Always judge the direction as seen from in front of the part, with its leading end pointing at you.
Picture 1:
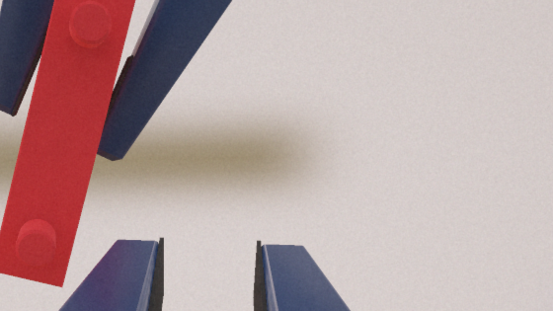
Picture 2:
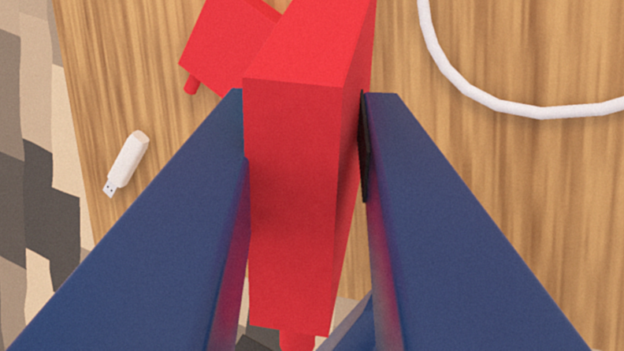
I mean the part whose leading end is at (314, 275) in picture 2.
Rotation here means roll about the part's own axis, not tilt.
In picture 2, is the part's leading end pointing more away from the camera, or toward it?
away
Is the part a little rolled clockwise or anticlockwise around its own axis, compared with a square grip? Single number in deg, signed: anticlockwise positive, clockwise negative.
9
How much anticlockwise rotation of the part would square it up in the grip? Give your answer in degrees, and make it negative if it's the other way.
-9
